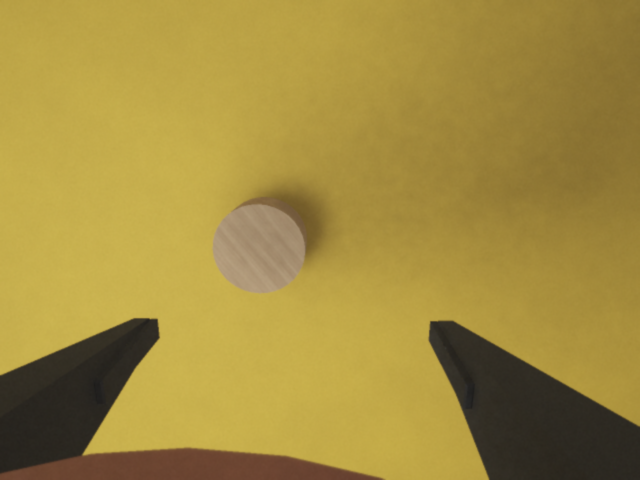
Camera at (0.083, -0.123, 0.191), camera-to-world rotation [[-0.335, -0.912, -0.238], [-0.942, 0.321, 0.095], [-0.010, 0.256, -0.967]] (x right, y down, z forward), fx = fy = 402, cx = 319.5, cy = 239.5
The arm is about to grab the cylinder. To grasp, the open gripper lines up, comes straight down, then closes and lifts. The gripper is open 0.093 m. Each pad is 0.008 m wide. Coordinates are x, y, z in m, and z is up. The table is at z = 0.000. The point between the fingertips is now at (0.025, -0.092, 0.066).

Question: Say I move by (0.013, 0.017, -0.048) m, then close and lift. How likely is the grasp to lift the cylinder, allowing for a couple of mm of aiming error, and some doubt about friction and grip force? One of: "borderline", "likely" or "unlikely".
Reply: likely

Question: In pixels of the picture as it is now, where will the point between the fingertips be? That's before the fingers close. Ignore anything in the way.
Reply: (255, 265)

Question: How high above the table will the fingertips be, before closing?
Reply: 0.017 m

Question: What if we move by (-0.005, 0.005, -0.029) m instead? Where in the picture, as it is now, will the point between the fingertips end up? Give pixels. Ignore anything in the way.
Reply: (292, 309)

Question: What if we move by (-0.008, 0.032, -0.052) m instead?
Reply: (245, 313)
